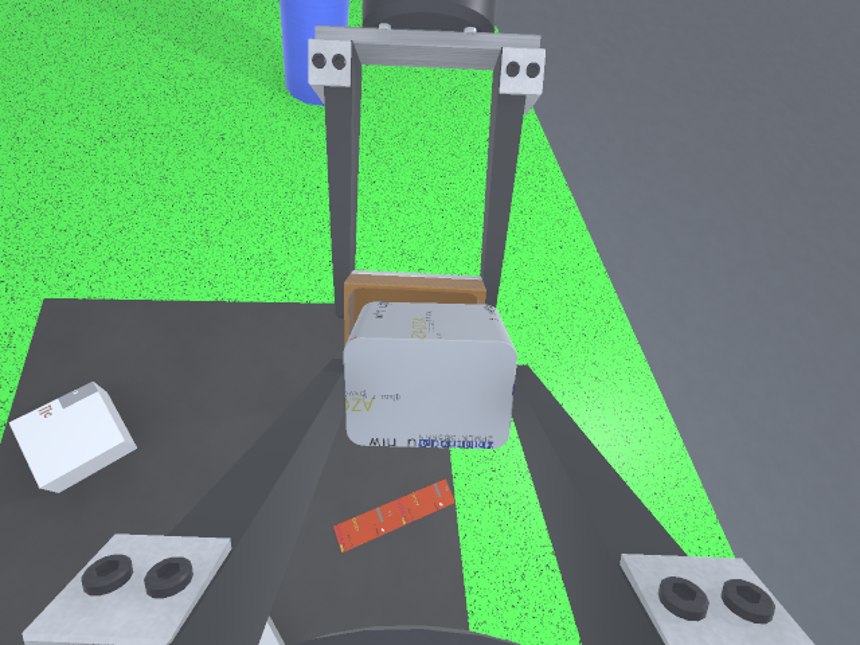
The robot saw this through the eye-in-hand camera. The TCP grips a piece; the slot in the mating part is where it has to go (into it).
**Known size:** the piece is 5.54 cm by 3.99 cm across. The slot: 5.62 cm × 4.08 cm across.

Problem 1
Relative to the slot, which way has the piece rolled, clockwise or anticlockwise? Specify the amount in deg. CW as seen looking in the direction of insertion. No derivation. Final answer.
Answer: 1 deg anticlockwise

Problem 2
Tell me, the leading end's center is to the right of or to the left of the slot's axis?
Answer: right

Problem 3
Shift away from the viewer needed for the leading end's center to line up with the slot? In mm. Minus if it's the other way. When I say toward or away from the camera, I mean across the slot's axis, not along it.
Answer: -0.7
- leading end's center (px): (429, 349)
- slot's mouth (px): (412, 336)
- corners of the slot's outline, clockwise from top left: (347, 287), (482, 293), (474, 381), (348, 375)
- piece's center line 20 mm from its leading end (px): (429, 370)
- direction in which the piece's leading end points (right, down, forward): [0.02, -0.35, 0.94]
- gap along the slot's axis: 12.2 mm
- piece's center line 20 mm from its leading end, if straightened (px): (428, 370)
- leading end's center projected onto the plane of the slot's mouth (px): (429, 338)
